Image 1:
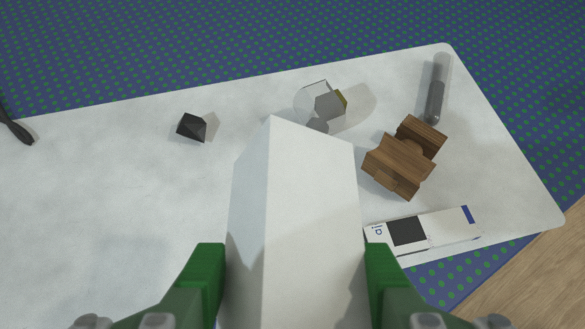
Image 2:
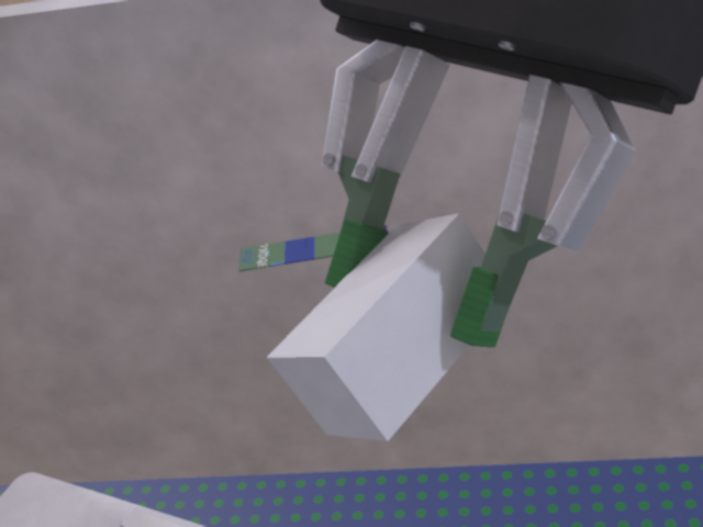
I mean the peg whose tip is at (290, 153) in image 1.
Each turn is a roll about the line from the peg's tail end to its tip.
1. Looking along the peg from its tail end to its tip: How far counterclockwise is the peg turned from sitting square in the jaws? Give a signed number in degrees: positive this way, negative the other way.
-29

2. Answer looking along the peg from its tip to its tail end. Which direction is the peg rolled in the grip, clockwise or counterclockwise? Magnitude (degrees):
29° counterclockwise

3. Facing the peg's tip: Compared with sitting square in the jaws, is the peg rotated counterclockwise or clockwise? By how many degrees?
29° counterclockwise

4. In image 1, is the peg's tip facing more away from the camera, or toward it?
Away

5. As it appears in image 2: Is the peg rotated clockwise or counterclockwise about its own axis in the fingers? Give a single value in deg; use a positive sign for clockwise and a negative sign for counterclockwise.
-29
